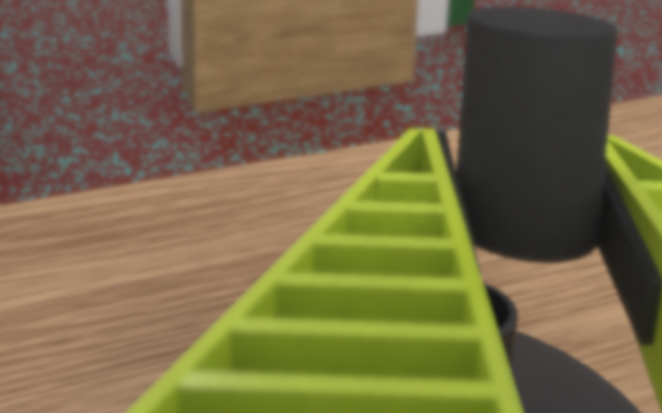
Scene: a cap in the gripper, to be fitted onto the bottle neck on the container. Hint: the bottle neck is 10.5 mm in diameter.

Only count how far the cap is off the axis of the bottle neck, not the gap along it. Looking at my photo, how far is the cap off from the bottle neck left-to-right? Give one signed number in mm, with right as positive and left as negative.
+4.7 mm
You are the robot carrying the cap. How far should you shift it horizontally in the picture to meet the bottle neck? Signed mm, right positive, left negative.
-4.7 mm
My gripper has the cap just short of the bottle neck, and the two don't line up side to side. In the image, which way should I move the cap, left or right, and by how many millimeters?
Left, 4.7 mm
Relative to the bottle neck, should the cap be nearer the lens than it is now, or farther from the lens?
Farther
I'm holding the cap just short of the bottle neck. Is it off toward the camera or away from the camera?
It's off toward the camera.
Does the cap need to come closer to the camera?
No.
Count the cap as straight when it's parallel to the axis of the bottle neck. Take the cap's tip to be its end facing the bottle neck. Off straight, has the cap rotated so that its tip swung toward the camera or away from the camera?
Toward the camera
